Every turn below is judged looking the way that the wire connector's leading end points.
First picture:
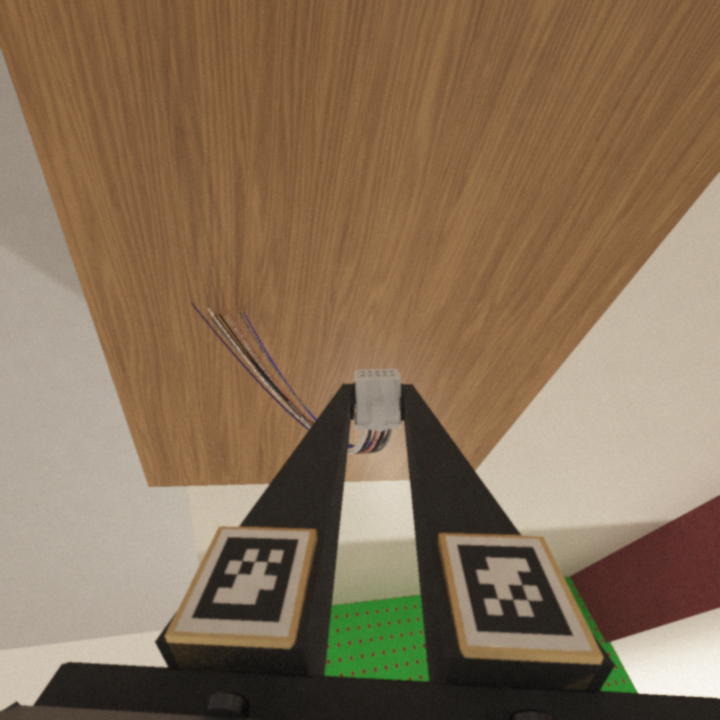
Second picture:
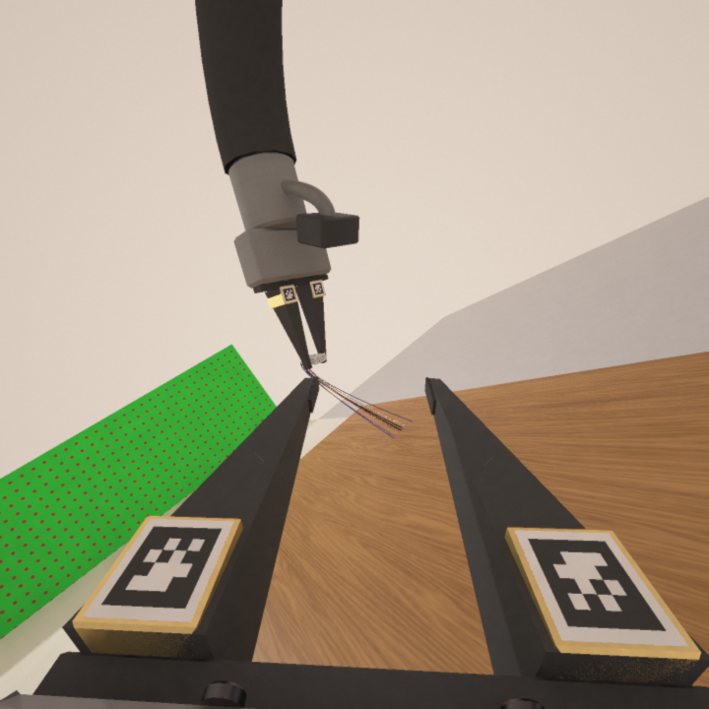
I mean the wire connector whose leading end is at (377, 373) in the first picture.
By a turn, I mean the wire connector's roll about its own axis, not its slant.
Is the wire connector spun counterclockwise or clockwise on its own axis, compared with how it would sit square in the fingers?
Clockwise
